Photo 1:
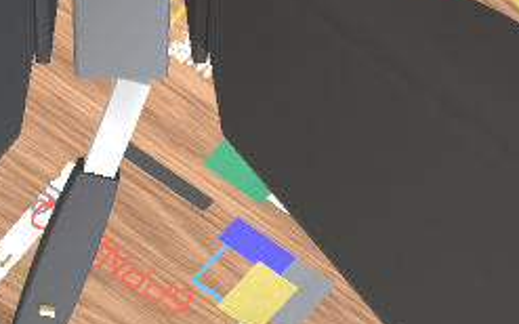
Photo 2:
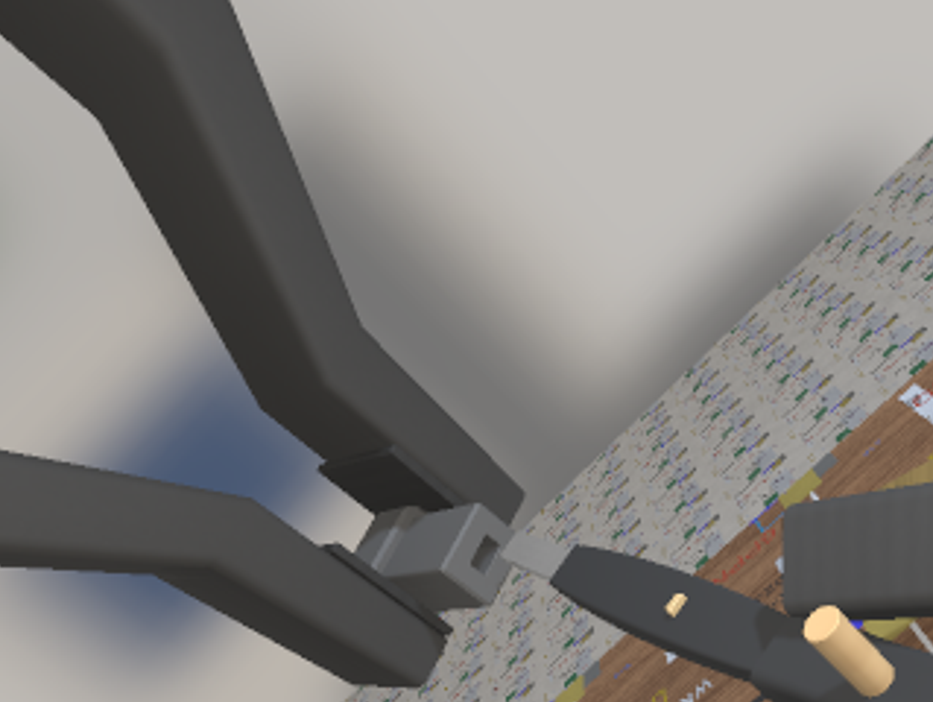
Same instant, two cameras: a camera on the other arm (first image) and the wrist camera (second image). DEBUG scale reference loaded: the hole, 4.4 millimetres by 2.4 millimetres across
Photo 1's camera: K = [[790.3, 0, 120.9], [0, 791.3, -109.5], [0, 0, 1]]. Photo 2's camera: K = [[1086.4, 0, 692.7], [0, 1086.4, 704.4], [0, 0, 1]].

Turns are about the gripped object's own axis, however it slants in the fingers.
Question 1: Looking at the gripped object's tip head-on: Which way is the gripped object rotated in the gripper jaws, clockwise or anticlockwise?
anticlockwise
